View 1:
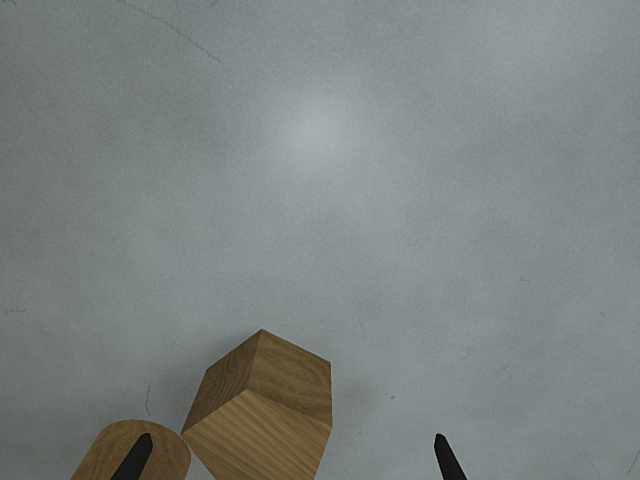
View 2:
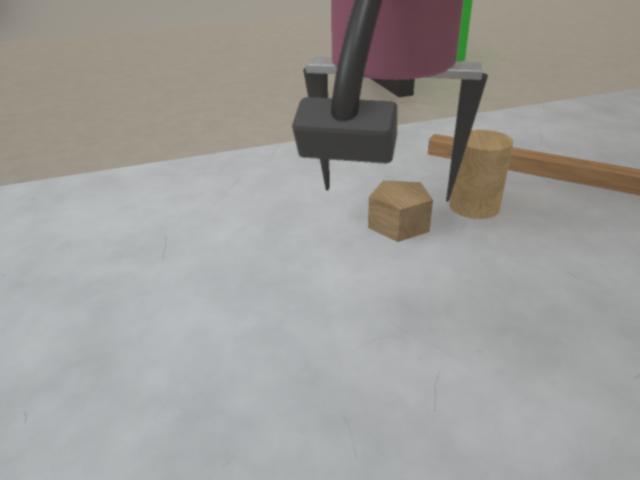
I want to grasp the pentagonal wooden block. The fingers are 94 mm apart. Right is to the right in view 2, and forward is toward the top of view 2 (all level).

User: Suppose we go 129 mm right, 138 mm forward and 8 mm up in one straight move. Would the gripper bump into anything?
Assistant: Yes.
